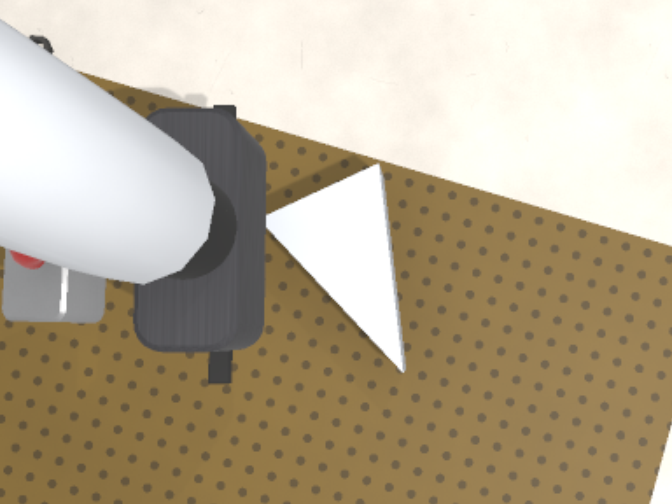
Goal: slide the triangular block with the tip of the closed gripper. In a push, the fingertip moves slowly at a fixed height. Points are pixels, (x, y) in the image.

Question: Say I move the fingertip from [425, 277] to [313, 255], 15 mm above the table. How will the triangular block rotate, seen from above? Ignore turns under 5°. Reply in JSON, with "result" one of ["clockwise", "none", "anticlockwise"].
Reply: {"result": "clockwise"}
